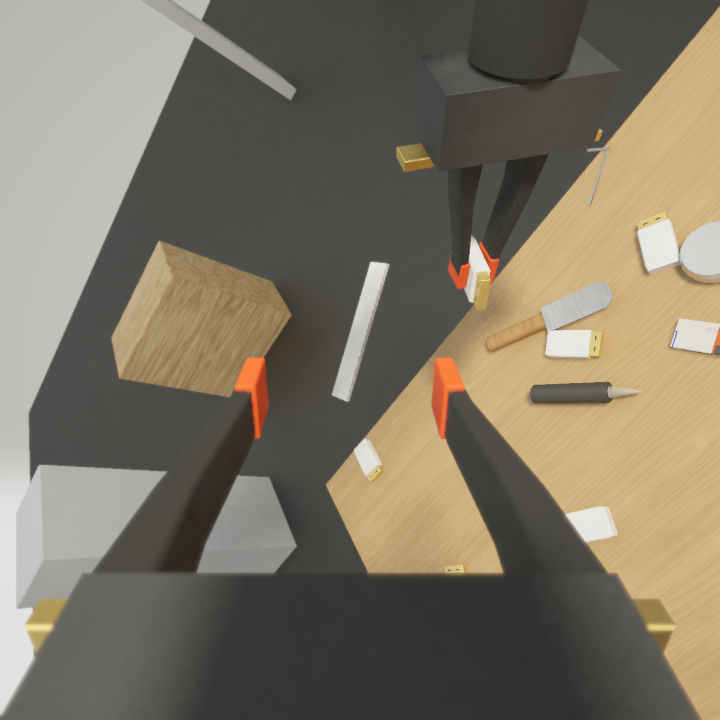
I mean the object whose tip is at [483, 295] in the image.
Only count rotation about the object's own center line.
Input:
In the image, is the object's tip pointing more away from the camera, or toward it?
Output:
toward

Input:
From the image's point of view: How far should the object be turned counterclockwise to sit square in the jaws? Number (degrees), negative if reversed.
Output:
0

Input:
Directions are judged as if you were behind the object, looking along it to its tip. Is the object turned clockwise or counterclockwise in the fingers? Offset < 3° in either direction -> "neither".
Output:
neither

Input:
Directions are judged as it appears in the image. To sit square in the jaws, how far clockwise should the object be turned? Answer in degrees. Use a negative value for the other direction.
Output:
0
